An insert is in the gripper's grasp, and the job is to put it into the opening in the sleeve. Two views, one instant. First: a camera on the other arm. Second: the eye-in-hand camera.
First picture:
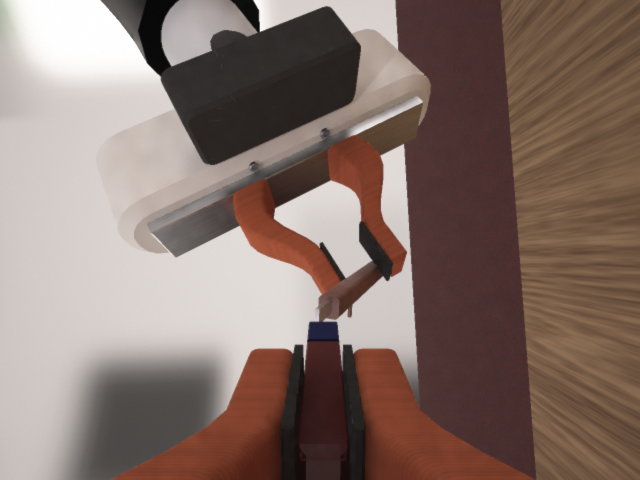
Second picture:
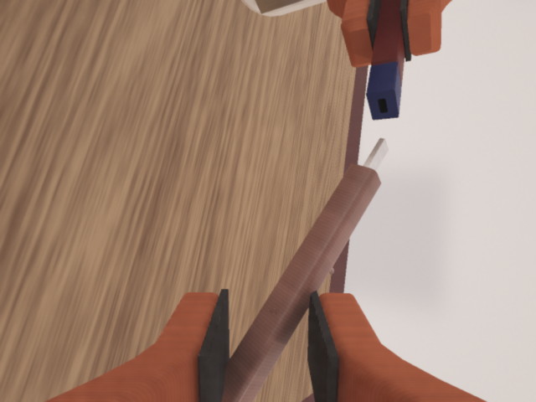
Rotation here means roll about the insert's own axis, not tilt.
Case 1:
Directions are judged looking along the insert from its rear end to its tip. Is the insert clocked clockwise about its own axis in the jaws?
No
